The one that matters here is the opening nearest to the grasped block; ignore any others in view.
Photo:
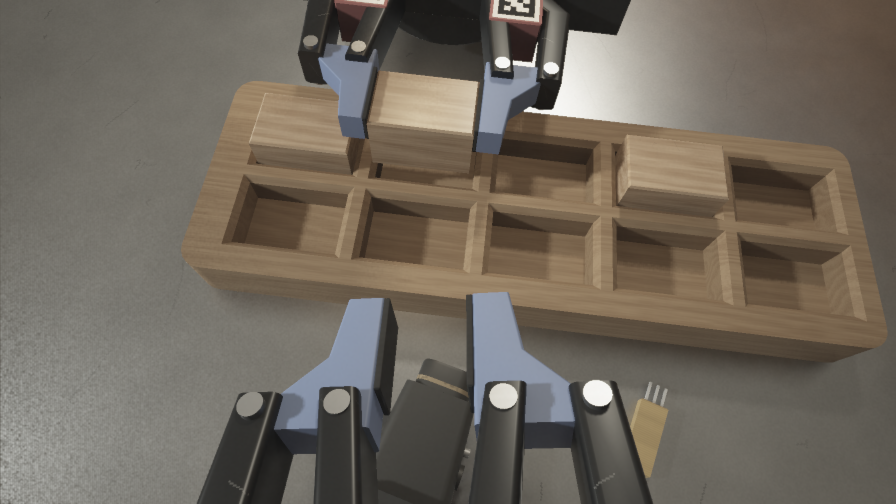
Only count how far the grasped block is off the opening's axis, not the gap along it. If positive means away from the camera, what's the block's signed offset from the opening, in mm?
+2.0 mm

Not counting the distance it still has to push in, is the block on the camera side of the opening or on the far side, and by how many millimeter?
On the far side, 2.0 mm.

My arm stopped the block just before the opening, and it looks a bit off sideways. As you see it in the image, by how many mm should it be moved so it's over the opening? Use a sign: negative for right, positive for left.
-1.0 mm

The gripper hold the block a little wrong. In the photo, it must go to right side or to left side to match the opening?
Right side
